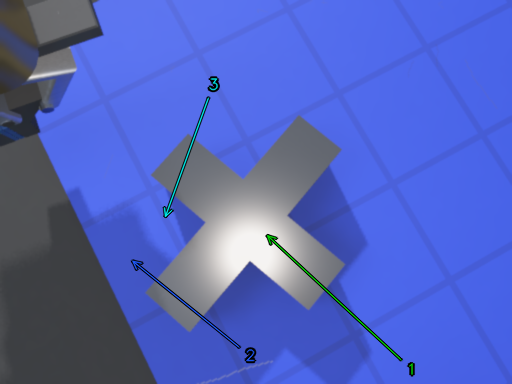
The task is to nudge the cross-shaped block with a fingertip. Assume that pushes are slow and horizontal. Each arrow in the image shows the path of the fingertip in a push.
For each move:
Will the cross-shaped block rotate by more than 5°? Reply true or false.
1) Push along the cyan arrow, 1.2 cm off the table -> true
